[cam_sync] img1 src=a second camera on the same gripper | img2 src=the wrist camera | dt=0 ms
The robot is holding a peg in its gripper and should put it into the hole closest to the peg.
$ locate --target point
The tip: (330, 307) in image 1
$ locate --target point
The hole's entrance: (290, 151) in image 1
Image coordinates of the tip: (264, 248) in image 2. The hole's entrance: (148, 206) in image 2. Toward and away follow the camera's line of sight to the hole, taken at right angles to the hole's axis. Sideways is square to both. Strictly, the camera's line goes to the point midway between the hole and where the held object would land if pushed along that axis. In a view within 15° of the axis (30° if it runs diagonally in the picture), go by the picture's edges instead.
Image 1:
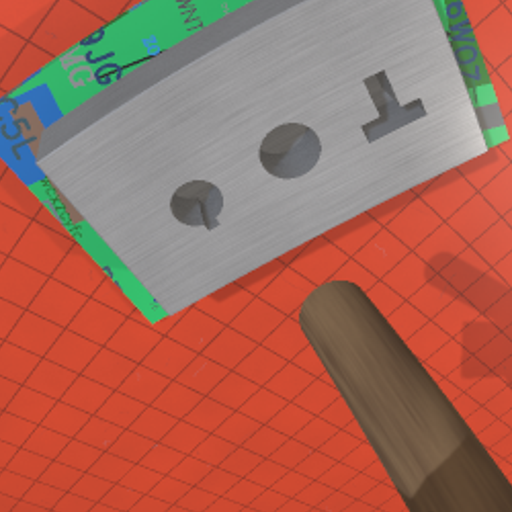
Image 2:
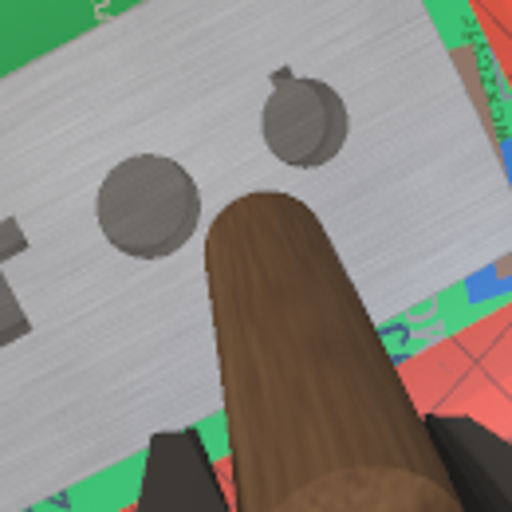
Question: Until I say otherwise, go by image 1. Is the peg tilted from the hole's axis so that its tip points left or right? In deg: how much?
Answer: Left, 8°

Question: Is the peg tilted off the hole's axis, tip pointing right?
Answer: No

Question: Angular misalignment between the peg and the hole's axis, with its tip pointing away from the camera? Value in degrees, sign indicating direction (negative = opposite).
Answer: 5

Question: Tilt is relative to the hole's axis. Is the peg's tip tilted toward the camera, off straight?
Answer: No.
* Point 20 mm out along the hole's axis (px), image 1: (307, 183)
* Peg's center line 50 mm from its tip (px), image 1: (446, 477)
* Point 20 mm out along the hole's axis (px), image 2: (160, 218)
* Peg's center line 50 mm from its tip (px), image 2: (313, 404)
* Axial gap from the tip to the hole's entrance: 69.4 mm
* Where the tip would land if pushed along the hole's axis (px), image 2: (190, 198)
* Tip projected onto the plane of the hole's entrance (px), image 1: (264, 157)

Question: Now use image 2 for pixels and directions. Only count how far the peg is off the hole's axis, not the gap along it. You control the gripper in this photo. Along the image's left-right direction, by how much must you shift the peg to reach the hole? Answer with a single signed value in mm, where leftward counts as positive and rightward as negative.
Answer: +7.1 mm

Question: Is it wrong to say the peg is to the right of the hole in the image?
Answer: No
